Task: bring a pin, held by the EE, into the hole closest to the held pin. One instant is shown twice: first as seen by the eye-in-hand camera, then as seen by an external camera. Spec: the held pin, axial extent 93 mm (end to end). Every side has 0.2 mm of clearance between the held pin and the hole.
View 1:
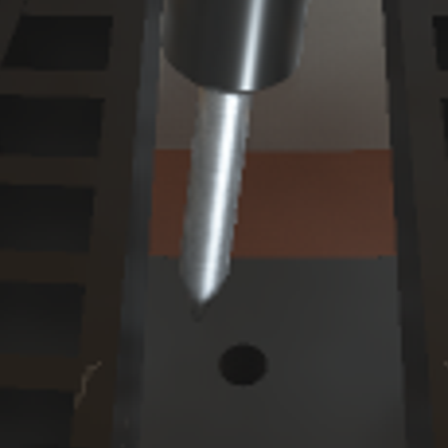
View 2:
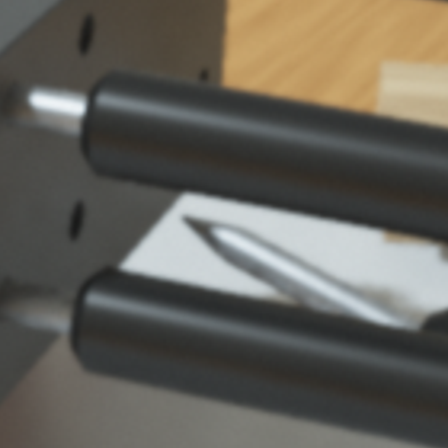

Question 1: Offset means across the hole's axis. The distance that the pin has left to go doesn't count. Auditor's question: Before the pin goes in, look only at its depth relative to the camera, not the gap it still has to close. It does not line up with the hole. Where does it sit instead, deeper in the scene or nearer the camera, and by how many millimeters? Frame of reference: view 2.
Deeper in the scene, 3.7 mm
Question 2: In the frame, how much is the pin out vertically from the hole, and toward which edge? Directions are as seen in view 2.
3.2 mm, toward the top edge
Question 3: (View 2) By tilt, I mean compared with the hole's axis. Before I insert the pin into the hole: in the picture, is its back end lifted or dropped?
Dropped
